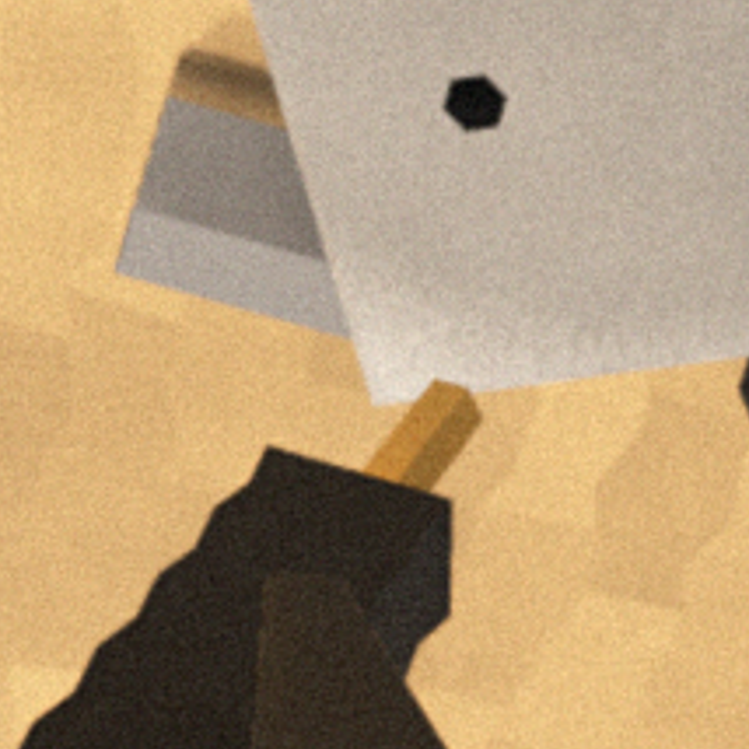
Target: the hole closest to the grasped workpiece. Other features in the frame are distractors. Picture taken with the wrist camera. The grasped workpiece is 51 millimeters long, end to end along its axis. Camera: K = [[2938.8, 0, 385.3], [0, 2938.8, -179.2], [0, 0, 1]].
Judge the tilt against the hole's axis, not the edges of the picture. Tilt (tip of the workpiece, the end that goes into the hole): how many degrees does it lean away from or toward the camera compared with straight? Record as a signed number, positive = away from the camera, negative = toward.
-6°
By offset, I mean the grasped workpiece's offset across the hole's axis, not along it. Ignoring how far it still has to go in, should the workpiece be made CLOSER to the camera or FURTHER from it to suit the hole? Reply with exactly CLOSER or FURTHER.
FURTHER
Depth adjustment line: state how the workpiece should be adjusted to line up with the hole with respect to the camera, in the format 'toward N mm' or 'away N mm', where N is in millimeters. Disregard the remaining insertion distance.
away 2.9 mm
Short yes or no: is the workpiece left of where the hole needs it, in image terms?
No
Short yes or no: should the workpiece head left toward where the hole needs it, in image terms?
Yes
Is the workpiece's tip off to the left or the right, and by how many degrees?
The right, 11°
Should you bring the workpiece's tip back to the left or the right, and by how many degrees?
The left, 11°
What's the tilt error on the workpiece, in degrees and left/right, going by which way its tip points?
11° right
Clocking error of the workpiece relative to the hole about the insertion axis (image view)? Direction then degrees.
CW 17 deg
